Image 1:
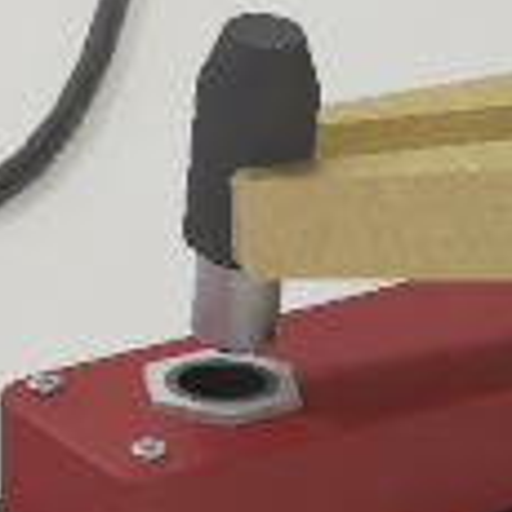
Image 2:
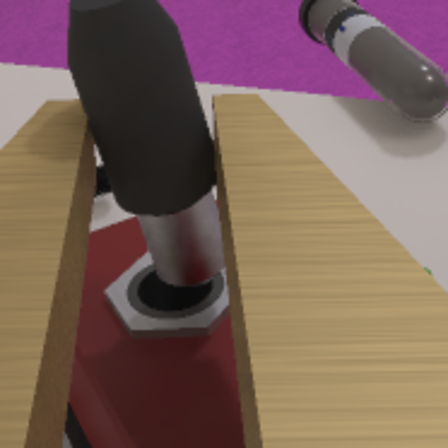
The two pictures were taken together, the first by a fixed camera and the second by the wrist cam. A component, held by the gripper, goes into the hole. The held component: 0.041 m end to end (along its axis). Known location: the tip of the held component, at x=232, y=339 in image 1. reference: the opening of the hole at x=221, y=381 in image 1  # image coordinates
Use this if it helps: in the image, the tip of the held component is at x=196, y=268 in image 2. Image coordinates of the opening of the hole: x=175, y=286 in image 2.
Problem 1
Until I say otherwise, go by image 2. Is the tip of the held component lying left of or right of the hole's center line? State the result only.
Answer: Right

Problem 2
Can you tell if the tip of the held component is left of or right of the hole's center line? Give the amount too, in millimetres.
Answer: 3.2 mm right

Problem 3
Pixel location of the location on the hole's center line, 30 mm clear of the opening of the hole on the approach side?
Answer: x=142, y=88

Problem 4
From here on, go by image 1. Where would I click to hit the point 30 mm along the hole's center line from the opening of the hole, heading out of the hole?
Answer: x=226, y=145

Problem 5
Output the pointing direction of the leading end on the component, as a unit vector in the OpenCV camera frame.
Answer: [-0.04, 0.90, 0.43]

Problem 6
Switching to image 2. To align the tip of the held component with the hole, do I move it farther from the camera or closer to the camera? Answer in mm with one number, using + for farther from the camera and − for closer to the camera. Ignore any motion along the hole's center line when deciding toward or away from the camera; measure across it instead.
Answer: 2.2

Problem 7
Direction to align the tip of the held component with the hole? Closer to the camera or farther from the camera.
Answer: Farther

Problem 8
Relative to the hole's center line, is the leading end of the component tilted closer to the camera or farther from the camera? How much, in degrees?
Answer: 2 degrees farther

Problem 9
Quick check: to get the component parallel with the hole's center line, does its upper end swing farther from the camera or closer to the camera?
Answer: Farther

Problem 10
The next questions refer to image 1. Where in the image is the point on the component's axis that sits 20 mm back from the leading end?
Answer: x=247, y=192

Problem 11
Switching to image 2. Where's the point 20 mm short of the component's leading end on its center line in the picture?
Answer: x=154, y=142

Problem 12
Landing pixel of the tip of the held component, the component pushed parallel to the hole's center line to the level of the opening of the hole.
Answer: x=199, y=292

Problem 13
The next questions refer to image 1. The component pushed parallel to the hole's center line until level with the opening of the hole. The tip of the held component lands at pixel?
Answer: x=232, y=369

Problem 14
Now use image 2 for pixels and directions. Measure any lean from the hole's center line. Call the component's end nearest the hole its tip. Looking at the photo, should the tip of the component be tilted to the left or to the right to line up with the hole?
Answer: To the left.
